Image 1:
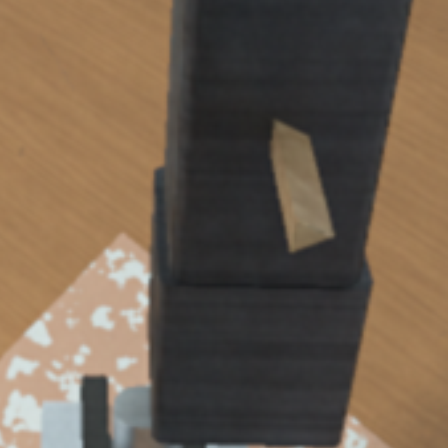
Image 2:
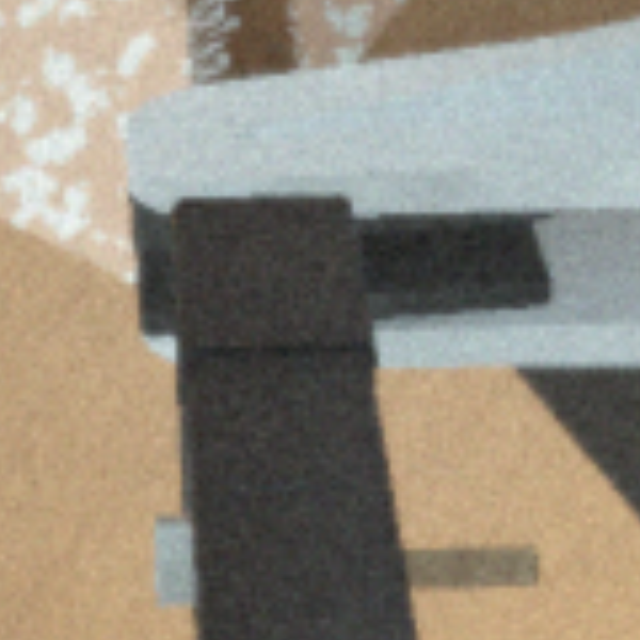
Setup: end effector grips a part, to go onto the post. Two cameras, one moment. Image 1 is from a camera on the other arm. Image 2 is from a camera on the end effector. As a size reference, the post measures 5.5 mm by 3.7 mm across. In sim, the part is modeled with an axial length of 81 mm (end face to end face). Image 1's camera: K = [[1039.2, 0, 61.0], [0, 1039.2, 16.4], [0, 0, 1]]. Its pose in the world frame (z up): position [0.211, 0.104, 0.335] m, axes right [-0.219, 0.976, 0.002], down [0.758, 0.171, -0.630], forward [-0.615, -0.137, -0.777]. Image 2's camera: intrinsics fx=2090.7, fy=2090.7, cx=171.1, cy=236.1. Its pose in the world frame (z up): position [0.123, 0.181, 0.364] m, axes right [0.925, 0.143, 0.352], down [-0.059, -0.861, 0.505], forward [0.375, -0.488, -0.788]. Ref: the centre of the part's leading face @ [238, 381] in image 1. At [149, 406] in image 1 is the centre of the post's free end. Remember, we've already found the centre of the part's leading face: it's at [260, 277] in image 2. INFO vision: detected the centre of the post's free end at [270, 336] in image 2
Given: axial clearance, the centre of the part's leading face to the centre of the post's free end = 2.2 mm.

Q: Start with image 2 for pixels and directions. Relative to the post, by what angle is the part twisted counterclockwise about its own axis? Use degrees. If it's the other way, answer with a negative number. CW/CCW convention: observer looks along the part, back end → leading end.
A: -2
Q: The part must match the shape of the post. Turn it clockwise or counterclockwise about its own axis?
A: counterclockwise
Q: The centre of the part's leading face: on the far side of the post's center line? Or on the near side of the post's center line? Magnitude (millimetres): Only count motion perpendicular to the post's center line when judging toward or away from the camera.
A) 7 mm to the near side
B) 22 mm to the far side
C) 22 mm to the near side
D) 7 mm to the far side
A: A
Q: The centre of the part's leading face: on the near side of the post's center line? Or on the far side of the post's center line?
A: near side
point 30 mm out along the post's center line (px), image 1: [171, 83]
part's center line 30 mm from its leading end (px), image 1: [275, 50]
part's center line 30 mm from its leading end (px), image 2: [295, 598]
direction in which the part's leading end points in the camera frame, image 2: [-0.03, -0.57, 0.82]
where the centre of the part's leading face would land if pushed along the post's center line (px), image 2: [259, 258]
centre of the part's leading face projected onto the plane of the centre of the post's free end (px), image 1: [235, 400]
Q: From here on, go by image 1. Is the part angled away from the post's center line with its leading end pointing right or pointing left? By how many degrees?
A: right, 1°
